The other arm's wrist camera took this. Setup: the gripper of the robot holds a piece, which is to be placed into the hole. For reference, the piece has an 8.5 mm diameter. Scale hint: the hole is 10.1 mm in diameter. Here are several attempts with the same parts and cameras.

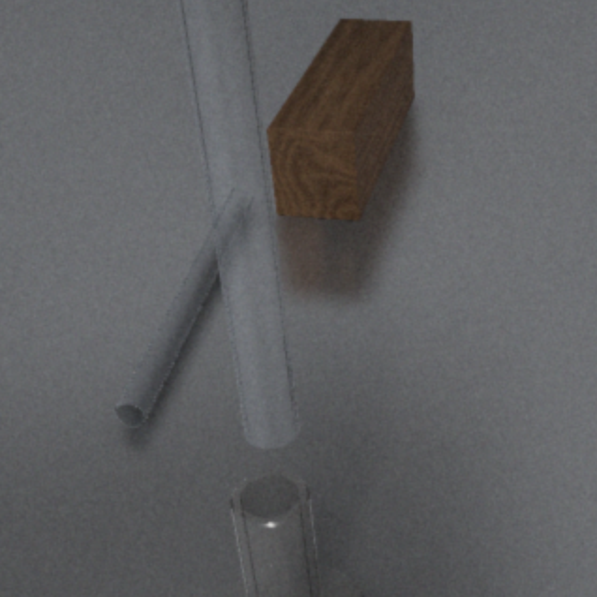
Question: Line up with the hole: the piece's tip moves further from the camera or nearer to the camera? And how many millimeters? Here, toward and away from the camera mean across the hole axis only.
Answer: Further, 6 mm
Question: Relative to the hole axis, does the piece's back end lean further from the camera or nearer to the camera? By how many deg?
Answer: Further, 3°
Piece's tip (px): x=272, y=431
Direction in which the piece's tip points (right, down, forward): [0.04, 0.83, 0.56]

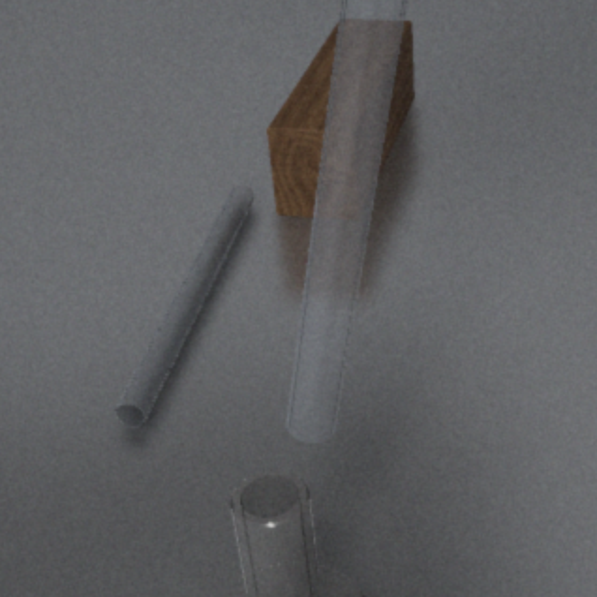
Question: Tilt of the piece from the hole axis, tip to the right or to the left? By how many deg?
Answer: Left, 11°
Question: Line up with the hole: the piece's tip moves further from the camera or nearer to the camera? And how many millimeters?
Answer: Nearer, 8 mm
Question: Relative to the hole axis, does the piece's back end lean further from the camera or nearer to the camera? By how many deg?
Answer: Nearer, 3°
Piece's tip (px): x=310, y=426
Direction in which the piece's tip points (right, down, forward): [-0.16, 0.78, 0.60]

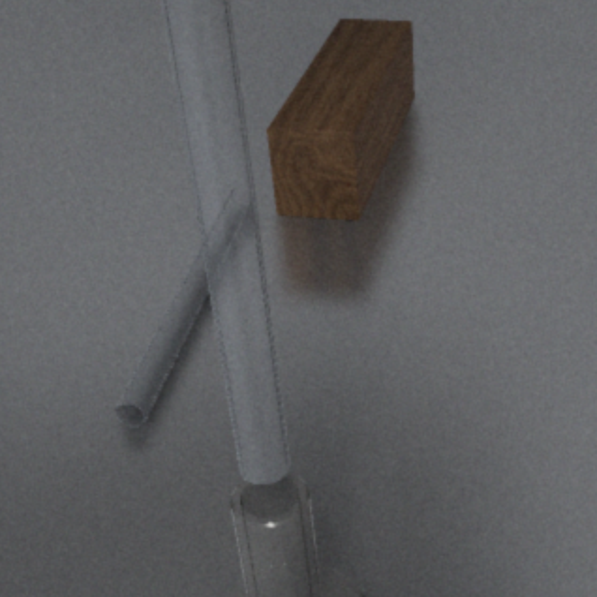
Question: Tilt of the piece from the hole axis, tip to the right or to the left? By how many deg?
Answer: 0°
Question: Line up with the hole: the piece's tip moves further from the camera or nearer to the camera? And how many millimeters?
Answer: 0 mm
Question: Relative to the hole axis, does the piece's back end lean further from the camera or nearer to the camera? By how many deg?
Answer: 0°
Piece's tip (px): x=265, y=466
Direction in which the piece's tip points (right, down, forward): [0.03, 0.80, 0.59]

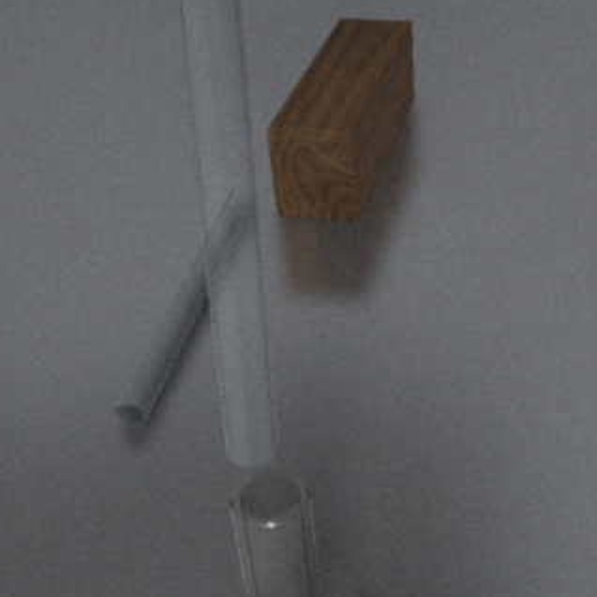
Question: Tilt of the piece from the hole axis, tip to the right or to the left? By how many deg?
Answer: Left, 3°
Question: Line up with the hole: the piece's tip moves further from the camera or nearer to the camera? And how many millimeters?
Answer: Nearer, 2 mm
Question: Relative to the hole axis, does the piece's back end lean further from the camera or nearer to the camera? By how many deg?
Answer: Further, 5°
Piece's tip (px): x=252, y=450
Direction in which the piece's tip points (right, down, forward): [0.01, 0.86, 0.52]

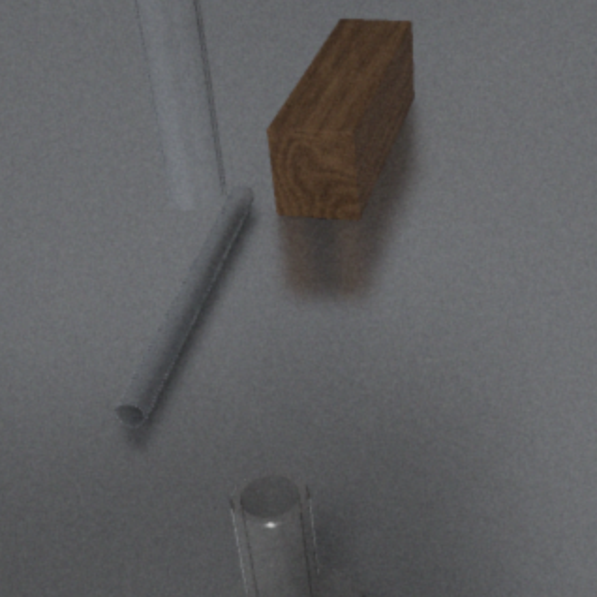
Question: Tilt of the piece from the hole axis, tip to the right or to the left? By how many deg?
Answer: 0°
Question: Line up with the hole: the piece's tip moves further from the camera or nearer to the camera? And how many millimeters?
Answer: Nearer, 3 mm
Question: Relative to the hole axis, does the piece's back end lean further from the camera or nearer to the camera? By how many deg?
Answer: 0°
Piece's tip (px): x=196, y=195
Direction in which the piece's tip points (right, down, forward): [0.03, 0.81, 0.59]

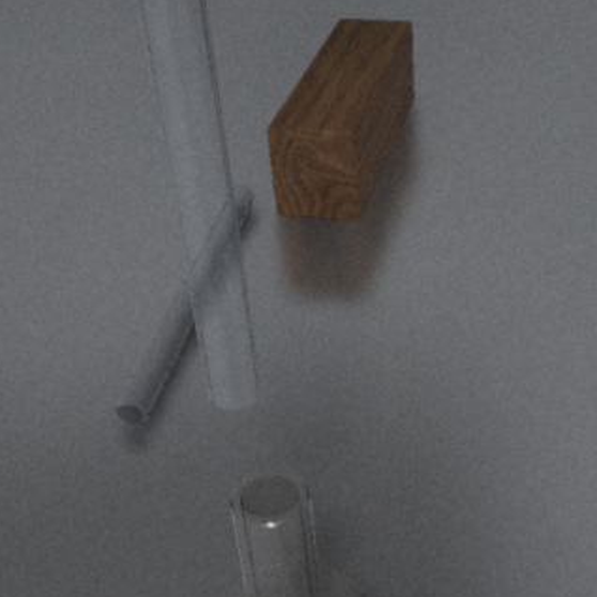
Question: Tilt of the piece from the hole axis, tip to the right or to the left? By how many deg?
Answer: 0°
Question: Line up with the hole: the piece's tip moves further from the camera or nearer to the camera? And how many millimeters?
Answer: Nearer, 1 mm
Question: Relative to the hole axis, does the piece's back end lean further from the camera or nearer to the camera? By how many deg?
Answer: 0°
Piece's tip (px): x=235, y=392
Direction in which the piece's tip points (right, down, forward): [0.03, 0.80, 0.59]

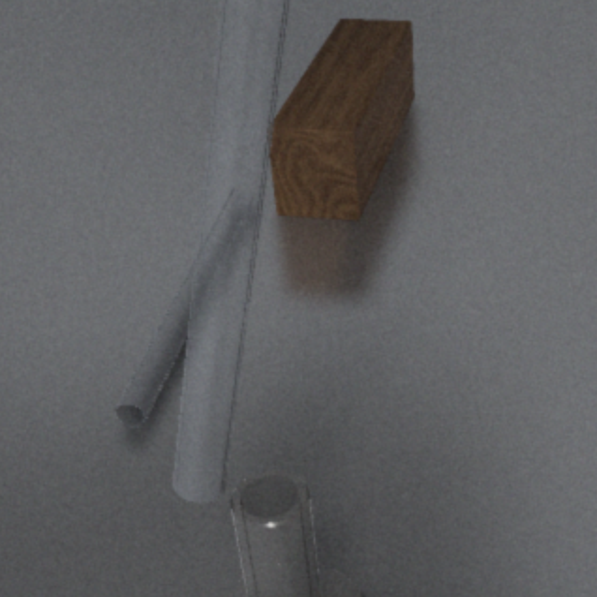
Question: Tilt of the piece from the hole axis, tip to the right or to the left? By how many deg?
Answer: Left, 14°
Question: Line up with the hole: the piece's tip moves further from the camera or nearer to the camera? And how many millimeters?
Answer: Further, 3 mm
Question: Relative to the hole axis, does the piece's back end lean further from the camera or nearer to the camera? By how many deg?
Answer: Further, 2°
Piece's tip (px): x=199, y=485
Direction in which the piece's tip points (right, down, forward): [-0.19, 0.84, 0.51]

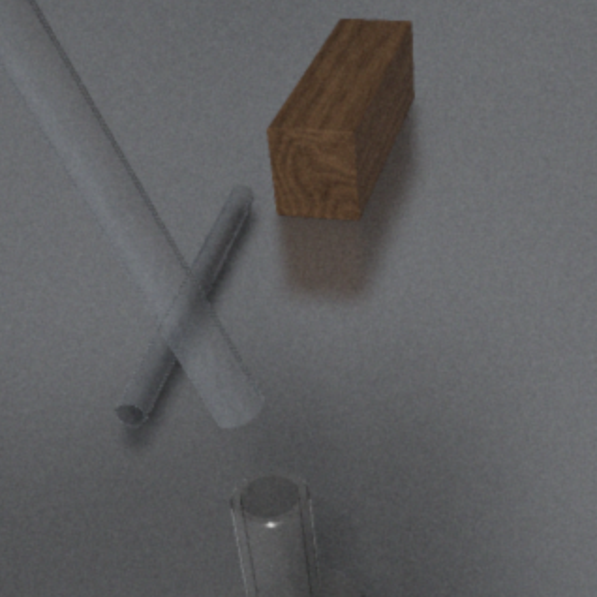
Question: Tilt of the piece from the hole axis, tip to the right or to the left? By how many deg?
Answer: Right, 18°
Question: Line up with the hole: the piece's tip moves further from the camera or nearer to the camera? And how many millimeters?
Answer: Nearer, 1 mm
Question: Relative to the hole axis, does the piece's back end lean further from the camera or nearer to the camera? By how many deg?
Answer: Further, 7°
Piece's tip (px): x=240, y=410
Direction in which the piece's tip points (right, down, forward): [0.37, 0.78, 0.51]
